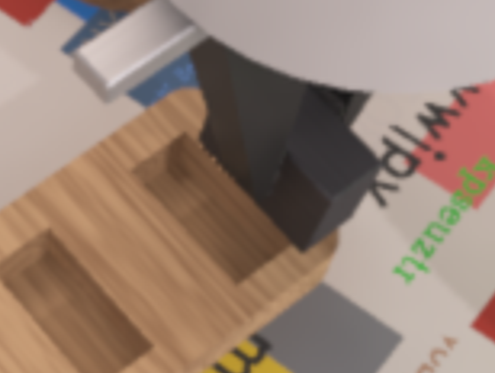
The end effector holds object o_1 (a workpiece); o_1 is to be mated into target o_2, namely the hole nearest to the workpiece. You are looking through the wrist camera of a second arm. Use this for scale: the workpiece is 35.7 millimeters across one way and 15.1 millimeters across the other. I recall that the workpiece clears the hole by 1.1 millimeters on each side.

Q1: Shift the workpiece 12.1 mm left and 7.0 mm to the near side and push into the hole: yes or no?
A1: No. Swing the workpiece's top 4° left, pivoting on its bottom. Then make that move, and guide it straight in.

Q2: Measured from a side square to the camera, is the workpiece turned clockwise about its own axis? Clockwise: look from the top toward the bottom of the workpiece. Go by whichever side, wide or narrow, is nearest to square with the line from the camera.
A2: yes
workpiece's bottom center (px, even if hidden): x=273, y=180
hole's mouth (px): x=210, y=206
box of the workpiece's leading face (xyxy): [200, 110, 347, 252]
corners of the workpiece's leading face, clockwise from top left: x=200, y=142, x=245, y=110, x=347, y=218, x=301, y=252
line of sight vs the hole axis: 29°
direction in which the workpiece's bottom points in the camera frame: [-0.02, 0.39, 0.92]
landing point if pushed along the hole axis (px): x=268, y=194
